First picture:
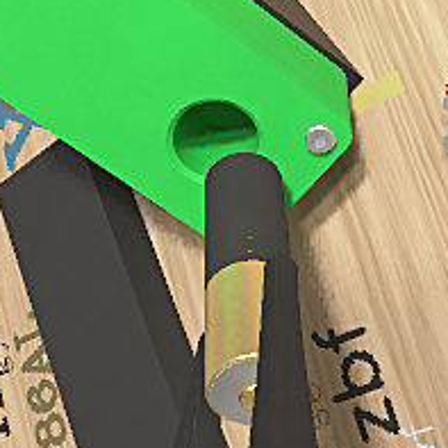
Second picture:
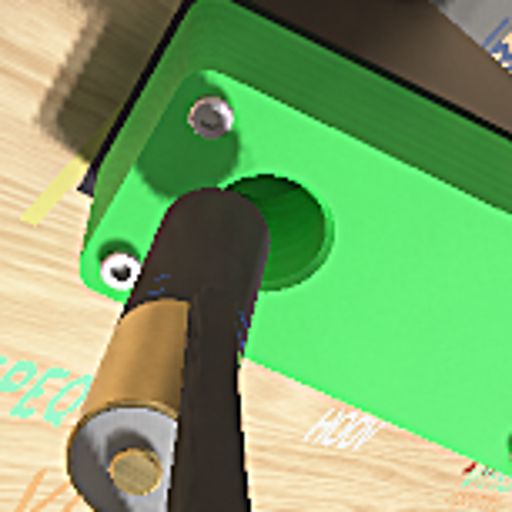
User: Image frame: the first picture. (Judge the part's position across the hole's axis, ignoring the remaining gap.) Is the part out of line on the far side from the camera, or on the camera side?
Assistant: On the far side from the camera, 4 mm.

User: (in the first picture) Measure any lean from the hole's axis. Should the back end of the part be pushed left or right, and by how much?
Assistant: Left, 6°

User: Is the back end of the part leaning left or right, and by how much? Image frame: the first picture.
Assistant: Right, 6°

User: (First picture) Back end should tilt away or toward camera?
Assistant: toward

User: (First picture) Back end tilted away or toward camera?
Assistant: away

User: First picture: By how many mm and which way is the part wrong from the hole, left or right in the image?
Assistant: 6 mm right
